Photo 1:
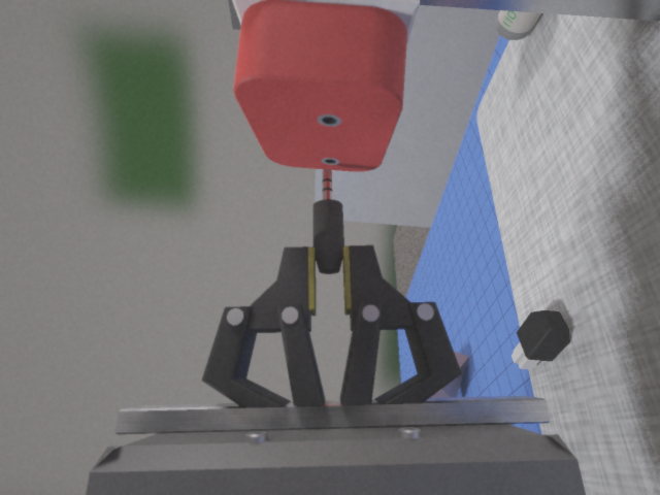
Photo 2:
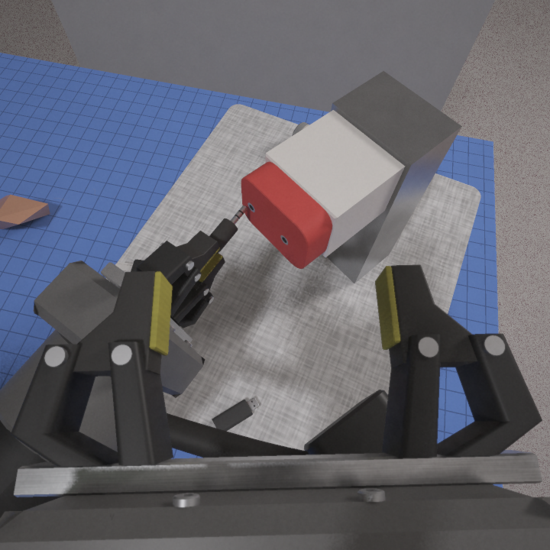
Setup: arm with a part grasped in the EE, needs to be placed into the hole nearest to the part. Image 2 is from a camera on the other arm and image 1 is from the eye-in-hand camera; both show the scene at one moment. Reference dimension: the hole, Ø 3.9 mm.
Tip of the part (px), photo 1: [326, 170]
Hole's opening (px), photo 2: [251, 207]
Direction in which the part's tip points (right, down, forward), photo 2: [0.58, -0.76, 0.28]
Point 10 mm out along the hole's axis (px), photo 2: [238, 216]
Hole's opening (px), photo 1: [330, 161]
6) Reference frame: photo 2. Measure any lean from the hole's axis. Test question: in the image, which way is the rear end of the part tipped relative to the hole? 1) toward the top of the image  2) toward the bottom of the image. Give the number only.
2
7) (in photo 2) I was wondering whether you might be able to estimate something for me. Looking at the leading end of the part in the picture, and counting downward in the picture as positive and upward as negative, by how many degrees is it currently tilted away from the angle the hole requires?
-15°
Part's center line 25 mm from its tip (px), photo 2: [218, 238]
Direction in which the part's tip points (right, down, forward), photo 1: [-0.02, -0.94, 0.33]
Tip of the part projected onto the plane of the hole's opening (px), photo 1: [327, 163]
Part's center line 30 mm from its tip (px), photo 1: [328, 250]
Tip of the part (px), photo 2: [245, 206]
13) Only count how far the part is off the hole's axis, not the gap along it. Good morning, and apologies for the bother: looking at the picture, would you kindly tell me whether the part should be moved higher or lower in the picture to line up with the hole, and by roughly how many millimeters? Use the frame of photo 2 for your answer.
Lower, by 2.2 mm
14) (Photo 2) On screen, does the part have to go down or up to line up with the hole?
Down
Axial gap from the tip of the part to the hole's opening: 2.8 mm
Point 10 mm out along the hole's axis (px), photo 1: [328, 189]
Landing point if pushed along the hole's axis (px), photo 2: [249, 204]
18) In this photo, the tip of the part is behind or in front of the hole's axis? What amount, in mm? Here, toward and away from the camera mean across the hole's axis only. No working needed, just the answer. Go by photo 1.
Behind, 2.0 mm
